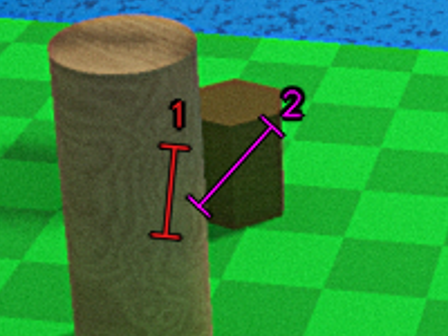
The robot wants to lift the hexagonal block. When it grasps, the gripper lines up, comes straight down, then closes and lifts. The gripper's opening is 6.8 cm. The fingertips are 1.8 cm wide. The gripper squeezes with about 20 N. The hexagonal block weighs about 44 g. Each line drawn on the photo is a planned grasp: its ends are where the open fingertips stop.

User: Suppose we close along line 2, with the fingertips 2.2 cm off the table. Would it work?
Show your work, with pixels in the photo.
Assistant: Open fingertips: (199, 206) and (271, 126)
Way in: clear.
The fingers overlap it by 2.1 cm from their tips.
Width at the pads: 3.6 cm
Once gripped, the pads press on it head-on.
Weight: about 44 g
Center of mass: (234, 153), 0.5 cm horizontally from the middle of where it's gripped
The pads can hold that.
Answer: Yes.
